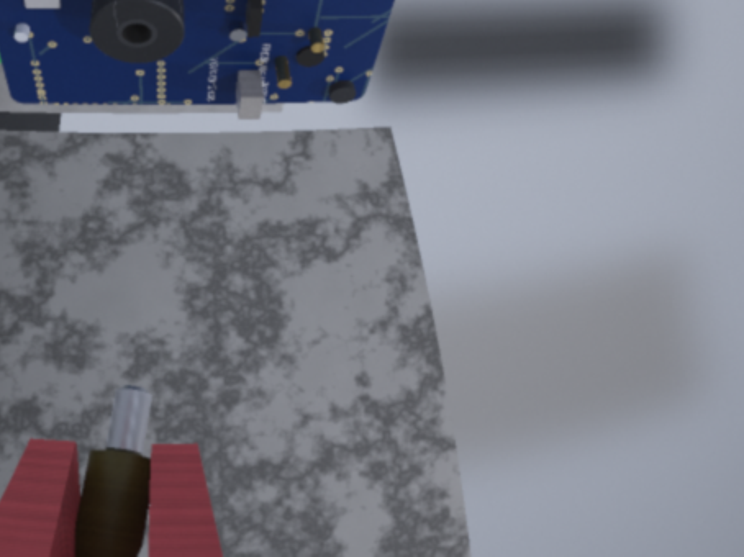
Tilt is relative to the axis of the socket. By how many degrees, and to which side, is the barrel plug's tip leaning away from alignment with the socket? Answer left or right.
8 degrees, right

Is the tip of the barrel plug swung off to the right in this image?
Yes.

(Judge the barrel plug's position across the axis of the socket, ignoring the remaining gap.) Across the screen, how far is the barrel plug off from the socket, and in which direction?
1 mm to the right

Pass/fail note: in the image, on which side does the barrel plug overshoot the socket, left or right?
Right

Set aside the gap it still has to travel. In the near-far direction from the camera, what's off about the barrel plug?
It's too far from the camera.
